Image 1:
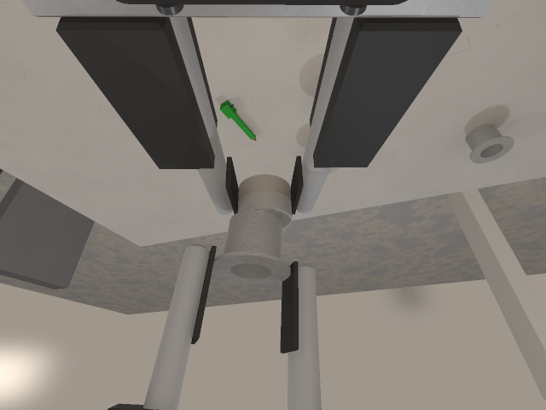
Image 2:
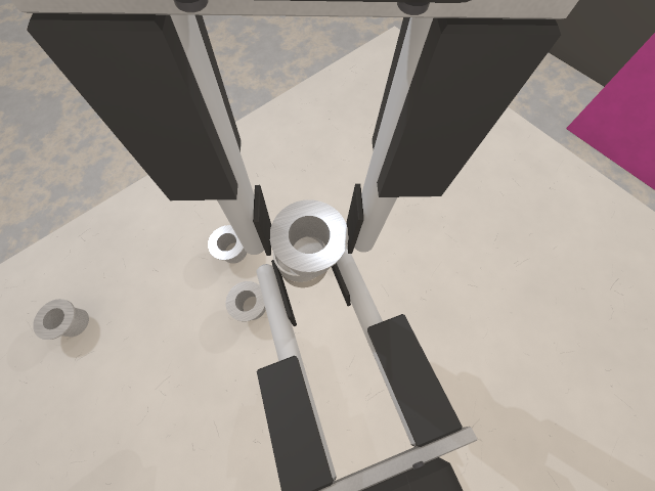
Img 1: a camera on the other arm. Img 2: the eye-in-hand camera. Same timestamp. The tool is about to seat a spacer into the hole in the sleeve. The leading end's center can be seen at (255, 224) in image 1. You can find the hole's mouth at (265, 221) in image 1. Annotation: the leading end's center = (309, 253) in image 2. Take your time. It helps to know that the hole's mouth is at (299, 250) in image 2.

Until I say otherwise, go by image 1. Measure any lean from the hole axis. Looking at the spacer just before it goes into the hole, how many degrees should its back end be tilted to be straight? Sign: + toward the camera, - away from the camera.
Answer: -6°

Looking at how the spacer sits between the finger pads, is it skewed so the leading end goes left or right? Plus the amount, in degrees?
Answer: 0°

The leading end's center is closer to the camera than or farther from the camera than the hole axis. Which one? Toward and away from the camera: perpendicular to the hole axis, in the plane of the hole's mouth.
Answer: closer

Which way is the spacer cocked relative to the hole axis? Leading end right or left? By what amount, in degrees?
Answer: 5° right
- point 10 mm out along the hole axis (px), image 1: (265, 236)
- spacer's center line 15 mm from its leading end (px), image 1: (253, 248)
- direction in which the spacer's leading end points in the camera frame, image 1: [0.06, -0.81, 0.58]
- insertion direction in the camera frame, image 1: [-0.02, -0.87, 0.49]
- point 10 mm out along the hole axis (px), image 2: (296, 243)
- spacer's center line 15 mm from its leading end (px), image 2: (309, 243)
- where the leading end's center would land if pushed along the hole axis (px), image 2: (310, 256)
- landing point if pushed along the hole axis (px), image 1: (255, 216)
